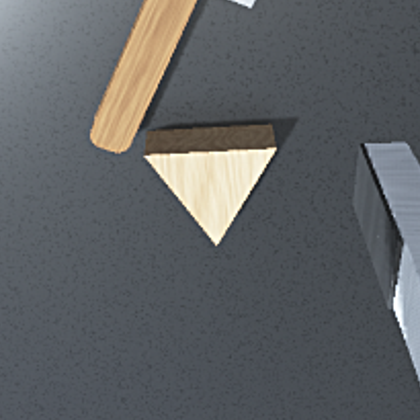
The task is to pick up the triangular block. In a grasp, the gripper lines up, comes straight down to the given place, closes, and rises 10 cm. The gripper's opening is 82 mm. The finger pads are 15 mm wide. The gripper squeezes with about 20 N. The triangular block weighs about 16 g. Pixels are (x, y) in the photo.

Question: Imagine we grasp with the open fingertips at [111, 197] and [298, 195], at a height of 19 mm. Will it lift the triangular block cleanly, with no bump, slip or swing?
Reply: No
